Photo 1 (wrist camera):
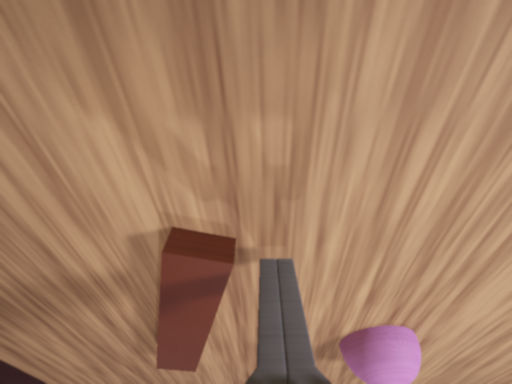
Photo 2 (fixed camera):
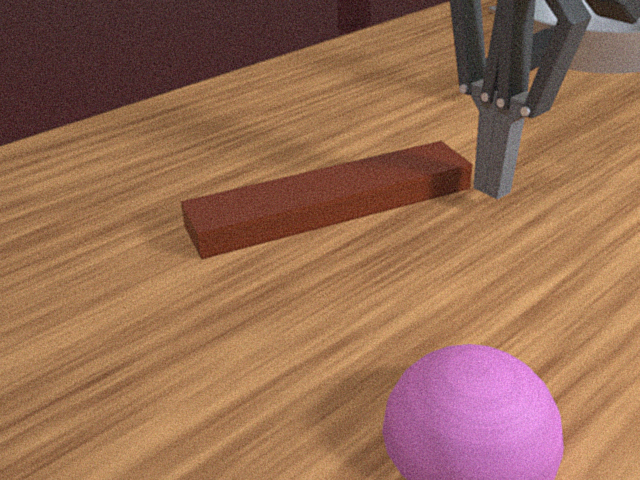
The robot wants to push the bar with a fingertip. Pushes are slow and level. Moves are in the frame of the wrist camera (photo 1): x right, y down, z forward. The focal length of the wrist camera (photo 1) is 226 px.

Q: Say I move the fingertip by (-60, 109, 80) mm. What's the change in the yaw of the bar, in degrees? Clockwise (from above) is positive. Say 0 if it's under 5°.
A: 0

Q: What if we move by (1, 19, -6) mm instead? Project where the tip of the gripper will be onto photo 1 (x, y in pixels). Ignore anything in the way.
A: (279, 306)

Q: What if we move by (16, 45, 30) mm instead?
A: (295, 317)
